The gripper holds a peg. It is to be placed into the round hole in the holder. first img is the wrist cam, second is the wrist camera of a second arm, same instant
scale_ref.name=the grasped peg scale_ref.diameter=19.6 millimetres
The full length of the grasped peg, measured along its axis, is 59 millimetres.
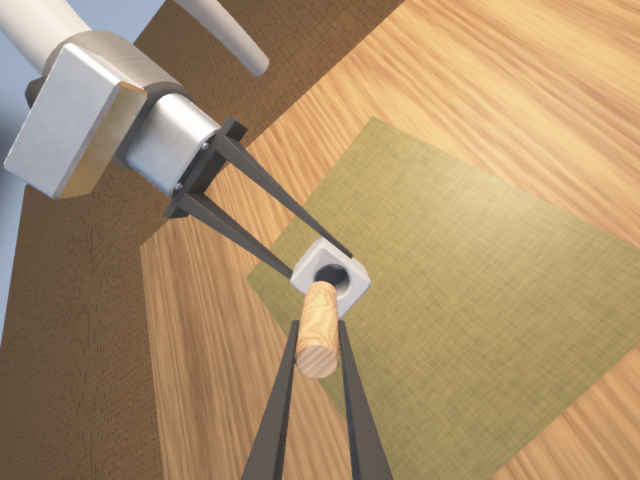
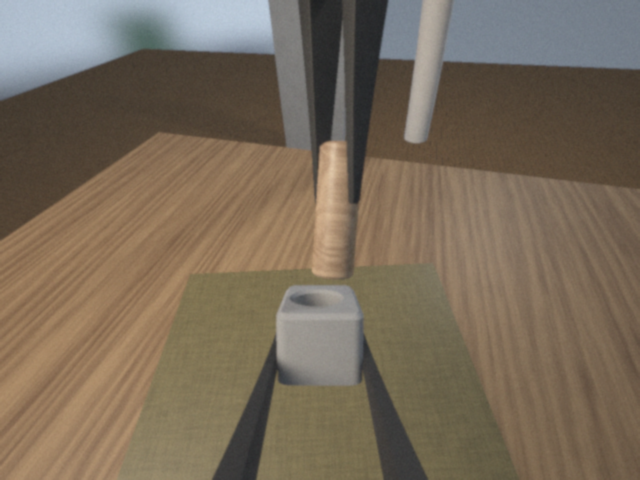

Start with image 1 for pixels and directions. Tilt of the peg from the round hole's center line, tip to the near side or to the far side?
Near side
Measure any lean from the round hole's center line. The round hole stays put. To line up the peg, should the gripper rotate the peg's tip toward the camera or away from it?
Rotate the tip 4° away from the camera.
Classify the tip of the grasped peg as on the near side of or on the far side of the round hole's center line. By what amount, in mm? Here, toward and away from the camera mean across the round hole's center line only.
3 mm to the far side
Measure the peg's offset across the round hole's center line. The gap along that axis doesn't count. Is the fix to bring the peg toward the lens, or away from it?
Toward the lens, 3 mm.
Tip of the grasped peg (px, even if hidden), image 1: (321, 294)
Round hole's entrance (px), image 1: (332, 282)
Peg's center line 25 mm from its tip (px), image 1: (319, 317)
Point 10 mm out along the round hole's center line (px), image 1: (333, 288)
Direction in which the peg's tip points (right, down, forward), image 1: [0.04, -0.29, 0.96]
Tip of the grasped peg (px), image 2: (332, 275)
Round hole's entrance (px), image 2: (316, 297)
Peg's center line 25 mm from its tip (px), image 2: (336, 221)
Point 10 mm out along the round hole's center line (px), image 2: (316, 276)
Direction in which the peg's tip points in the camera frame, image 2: [-0.07, 0.99, 0.09]
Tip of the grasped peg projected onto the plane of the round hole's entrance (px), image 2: (332, 299)
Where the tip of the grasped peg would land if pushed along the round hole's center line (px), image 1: (321, 287)
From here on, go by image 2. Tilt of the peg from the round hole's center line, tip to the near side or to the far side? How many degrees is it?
1 degree to the near side
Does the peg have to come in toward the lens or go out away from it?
out
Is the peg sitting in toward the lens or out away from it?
in
